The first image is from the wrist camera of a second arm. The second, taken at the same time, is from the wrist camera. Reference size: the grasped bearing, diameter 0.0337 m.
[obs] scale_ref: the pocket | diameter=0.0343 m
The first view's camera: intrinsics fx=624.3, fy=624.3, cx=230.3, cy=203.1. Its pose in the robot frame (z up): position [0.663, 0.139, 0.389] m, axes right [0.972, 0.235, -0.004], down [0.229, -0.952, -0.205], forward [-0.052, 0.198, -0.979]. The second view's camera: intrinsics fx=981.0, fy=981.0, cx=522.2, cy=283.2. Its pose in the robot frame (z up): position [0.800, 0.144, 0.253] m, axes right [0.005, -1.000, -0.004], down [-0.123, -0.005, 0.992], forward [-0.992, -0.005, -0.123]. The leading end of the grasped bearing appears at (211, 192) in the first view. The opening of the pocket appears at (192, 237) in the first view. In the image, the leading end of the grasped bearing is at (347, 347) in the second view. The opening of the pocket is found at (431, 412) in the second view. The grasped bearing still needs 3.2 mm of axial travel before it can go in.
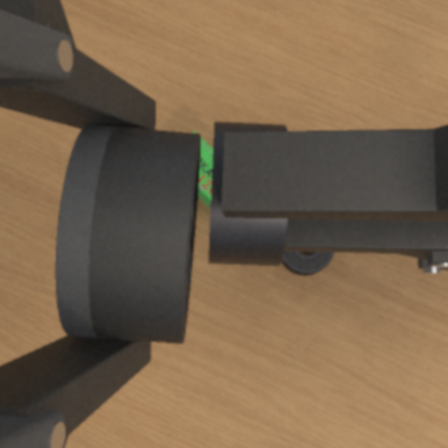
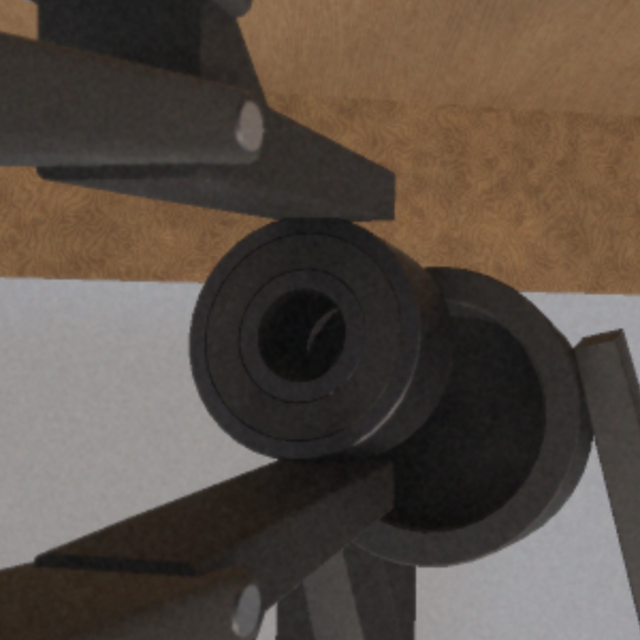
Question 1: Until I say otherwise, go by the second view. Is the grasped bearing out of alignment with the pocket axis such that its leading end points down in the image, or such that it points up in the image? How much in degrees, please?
Up, 1 deg
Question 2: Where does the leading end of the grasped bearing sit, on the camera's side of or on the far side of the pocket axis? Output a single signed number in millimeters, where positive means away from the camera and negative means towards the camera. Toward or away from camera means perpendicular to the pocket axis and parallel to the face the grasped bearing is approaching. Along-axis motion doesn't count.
15
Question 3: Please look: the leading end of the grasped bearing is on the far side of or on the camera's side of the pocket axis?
Far side
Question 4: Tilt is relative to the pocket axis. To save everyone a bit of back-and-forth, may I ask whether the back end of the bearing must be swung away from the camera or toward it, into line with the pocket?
Toward
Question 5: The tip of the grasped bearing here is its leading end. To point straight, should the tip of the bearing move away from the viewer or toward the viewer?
away
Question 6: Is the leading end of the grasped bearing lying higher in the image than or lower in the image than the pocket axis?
Higher
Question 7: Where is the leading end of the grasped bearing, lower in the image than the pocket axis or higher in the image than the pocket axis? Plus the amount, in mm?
Higher, 6 mm
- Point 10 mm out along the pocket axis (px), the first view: (238, 241)
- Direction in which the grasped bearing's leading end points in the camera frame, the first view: [-1.00, -0.04, -0.03]
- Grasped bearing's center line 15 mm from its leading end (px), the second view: (306, 336)
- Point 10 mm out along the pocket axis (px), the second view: (413, 409)
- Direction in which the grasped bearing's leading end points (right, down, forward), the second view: [0.20, 0.16, 0.97]
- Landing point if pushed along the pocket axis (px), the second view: (353, 349)
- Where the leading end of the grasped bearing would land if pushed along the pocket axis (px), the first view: (197, 191)
